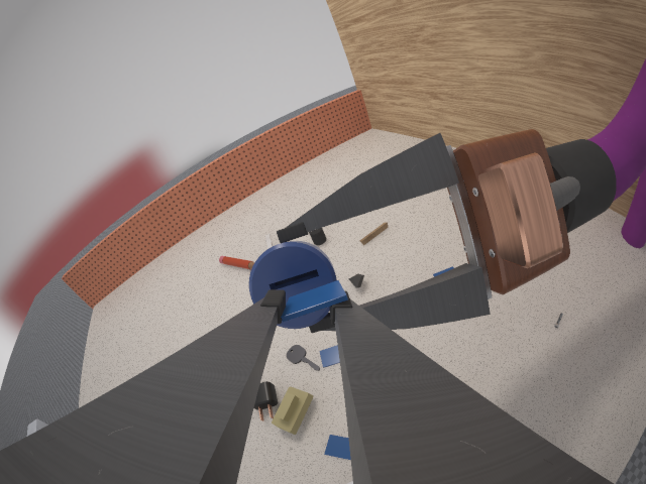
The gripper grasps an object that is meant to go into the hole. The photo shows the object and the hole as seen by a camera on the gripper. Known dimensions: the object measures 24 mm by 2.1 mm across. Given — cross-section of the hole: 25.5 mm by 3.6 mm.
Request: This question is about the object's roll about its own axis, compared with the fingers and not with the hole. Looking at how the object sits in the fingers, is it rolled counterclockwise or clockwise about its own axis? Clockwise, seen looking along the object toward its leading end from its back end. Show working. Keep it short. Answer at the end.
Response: Across its leading end, its midline runs from (290, 299) to (339, 282)
Square in the fingers, that would run from (288, 290) to (340, 291)
So it's rolled about 21° counterclockwise
Answer: Counterclockwise
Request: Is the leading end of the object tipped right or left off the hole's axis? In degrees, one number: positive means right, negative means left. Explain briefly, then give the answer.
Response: Leading end at (314, 290)
30 mm back along its center line: (314, 307)
If it were straight, that would be at (311, 309)
The difference has a component of 2.5 px right
At about 2.86 px/mm, that's 2.5 / 2.86 = 0.9 mm
Its back end leans asin(0.9 / 30) = 2° that way, so its leading end points left
Answer: -2
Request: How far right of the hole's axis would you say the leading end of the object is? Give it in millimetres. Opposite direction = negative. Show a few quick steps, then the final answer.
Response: Leading end at (314, 290), hole at (293, 280)
Gap along the axis ≈ 11.1 mm
Pushed straight in, it lands at (315, 286)
Its miss has a component of 21.5 px right
Scale that way ≈ 2.0 px/mm
Offset = 21.5 / 2.0 = 10.8 mm
Answer: 10.8
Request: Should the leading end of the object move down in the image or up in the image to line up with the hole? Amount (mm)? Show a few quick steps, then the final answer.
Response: Leading end at (314, 290), hole at (293, 280)
Gap along the axis ≈ 11.1 mm
Pushed straight in, it lands at (315, 286)
Its miss has a component of 5.5 px down in the image
Scale that way ≈ 1.96 px/mm
Offset = 5.5 / 1.96 = 2.8 mm
Answer: Up, 2.8 mm
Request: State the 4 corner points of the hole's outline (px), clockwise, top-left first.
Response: (268, 284), (316, 269), (319, 276), (271, 291)
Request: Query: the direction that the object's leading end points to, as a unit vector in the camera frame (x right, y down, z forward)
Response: [-0.01, -0.02, 1.00]
